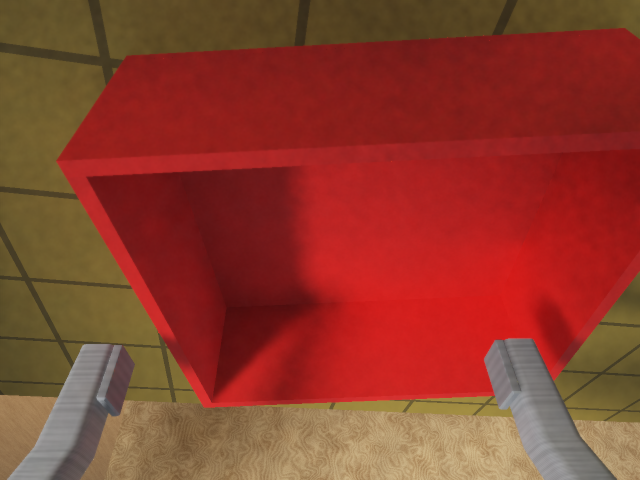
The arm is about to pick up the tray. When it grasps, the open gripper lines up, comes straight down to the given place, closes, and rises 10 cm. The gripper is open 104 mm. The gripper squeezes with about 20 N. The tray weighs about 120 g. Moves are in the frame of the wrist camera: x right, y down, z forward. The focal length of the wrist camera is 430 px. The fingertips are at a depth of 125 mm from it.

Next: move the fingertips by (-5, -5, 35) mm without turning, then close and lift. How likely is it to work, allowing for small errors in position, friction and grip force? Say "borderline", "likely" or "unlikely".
likely

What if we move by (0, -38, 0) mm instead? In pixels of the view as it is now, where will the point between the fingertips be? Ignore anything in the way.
(309, 220)

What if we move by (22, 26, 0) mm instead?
(387, 442)

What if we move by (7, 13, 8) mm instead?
(335, 385)

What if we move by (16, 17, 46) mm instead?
(354, 363)

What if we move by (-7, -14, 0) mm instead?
(285, 302)

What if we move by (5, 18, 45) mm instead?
(326, 368)

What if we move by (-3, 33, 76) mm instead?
(307, 379)

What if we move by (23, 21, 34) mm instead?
(375, 384)
